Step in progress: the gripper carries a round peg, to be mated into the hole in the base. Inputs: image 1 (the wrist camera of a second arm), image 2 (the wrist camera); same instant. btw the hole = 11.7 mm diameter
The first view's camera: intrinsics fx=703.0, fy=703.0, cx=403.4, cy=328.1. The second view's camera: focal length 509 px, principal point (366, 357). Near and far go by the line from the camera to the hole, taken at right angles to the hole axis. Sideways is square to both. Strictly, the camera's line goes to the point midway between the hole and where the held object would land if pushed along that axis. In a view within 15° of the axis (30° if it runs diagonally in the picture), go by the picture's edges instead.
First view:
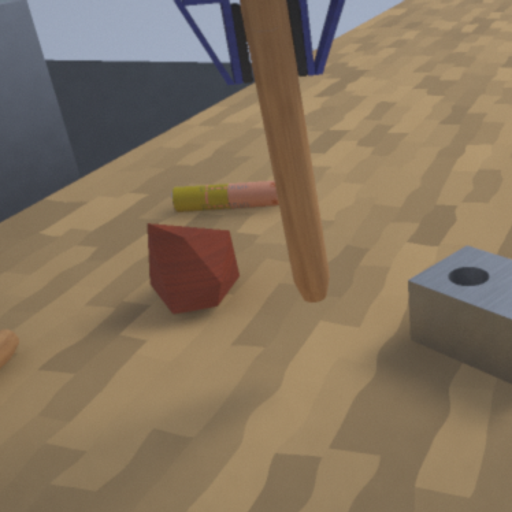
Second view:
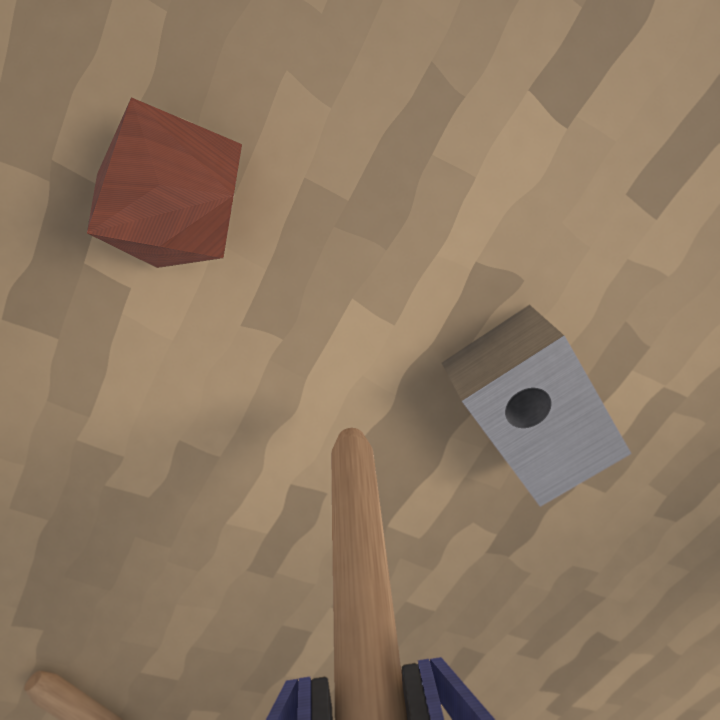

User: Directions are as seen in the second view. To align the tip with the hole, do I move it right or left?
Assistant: right
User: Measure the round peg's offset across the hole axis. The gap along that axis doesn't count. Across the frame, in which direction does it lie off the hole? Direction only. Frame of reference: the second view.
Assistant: left
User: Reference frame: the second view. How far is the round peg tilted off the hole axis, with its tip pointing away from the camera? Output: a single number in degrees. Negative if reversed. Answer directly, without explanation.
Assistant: -1
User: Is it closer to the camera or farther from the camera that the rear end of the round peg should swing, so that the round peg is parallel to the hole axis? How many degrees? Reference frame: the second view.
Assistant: closer, 1°
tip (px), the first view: (314, 296)
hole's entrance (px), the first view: (468, 276)
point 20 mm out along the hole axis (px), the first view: (469, 210)
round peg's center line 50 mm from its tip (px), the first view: (281, 108)
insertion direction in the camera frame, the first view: [0.04, 0.84, 0.53]
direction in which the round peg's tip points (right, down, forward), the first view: [0.08, 0.82, 0.57]
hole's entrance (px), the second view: (528, 408)
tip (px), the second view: (351, 438)
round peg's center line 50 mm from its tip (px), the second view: (366, 648)
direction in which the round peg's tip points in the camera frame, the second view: [-0.07, -0.48, 0.88]
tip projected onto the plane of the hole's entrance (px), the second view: (350, 431)
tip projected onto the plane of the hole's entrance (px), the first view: (316, 306)
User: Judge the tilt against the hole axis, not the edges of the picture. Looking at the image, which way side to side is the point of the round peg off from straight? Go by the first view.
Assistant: Right
